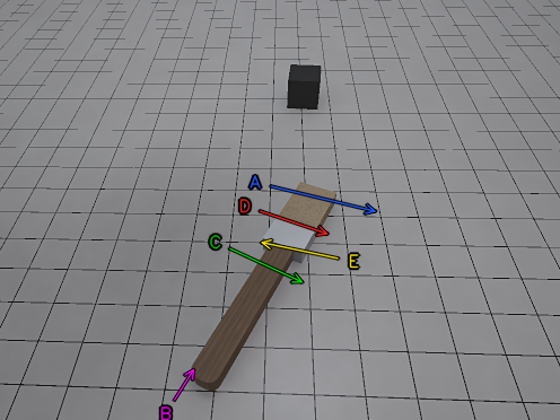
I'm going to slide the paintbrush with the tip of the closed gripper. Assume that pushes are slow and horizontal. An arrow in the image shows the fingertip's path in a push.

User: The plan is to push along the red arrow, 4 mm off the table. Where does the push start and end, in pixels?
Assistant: From [259, 211] to [326, 233]

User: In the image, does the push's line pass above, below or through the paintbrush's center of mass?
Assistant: Above it

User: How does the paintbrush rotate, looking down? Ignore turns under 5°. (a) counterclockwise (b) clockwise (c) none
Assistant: b
